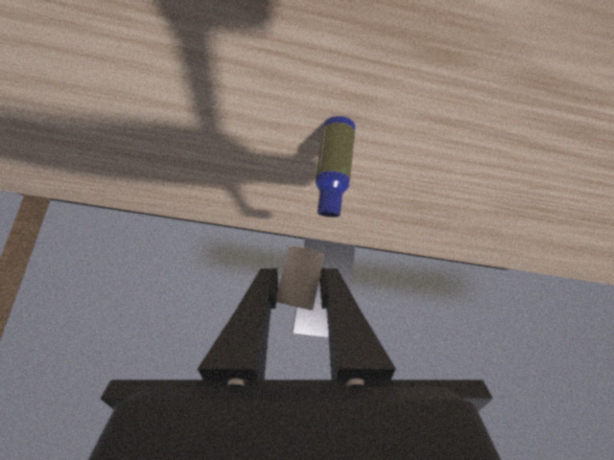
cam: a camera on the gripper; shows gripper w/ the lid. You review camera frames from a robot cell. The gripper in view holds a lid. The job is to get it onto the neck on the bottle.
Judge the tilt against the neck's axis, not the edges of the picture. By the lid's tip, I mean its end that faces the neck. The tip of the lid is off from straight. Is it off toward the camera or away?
away
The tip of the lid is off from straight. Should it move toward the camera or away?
toward
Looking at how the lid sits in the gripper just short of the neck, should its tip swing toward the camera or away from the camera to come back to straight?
Its tip should swing 4.7° toward the camera.
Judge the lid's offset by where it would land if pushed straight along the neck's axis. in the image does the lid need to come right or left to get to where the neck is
right
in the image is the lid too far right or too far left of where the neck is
too far left
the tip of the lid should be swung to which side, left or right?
left
